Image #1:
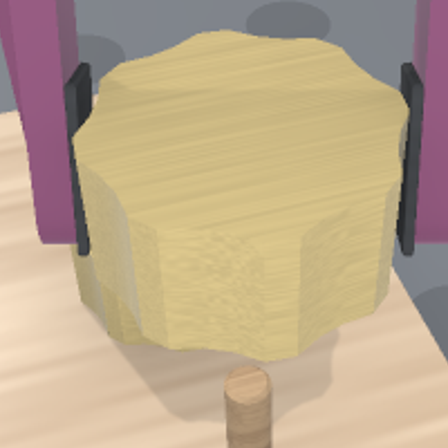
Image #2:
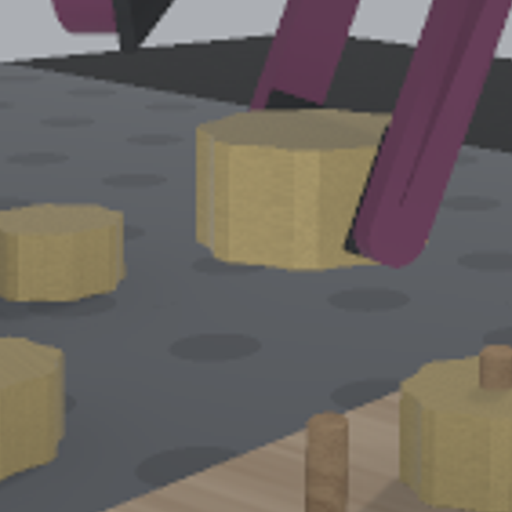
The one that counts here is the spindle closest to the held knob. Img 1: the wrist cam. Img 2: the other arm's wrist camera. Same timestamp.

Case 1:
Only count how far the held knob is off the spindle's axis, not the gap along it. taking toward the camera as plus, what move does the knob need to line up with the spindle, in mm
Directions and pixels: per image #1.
-2.9 mm
